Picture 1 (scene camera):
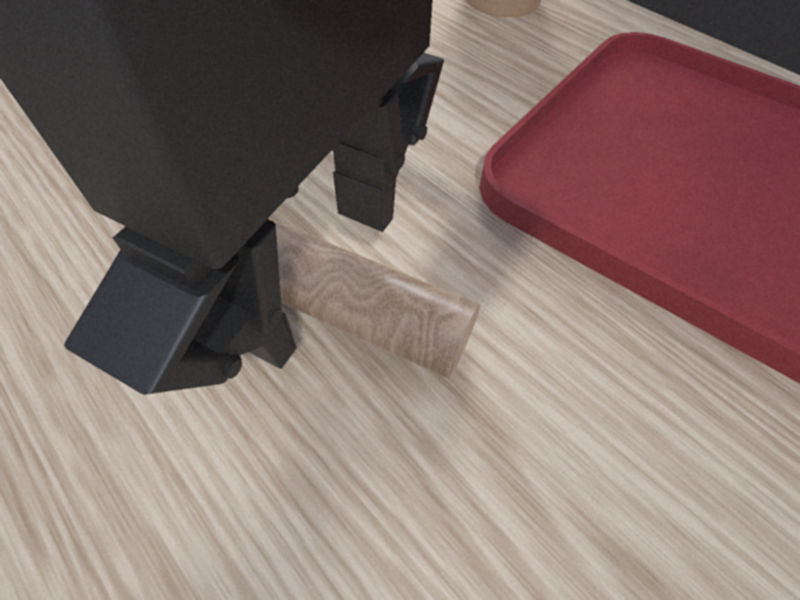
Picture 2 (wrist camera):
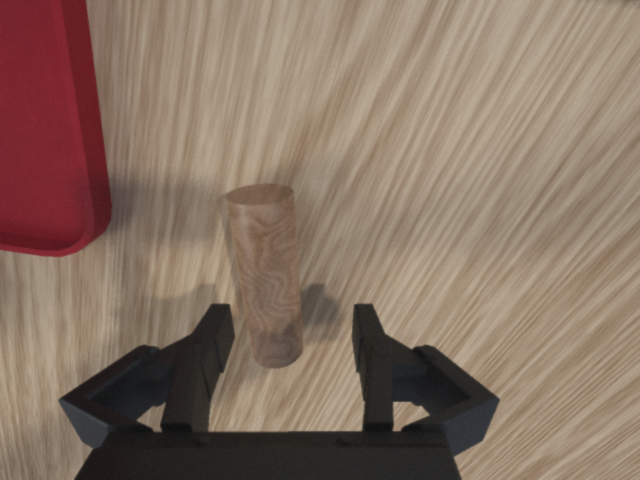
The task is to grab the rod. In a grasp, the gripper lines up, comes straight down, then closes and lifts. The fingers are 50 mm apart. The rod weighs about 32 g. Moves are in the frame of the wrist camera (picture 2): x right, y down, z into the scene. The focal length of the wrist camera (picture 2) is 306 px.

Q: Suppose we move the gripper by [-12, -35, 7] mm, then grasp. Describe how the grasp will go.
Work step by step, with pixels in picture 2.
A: Open fingertips: [210, 236] and [323, 237]
Their height above the table: 16 mm
Way in: clear.
The fingers overlap it by 12 mm from their tips.
Width at the pads: 28 mm
Once gripped, the pads press on it about 5° from head-on.
Weight: about 32 g
Center of mass: [270, 280], 25 mm horizontally from the middle of where it's gripped
The pads can hold that.
Answer: It's held firmly, and lifts cleanly.
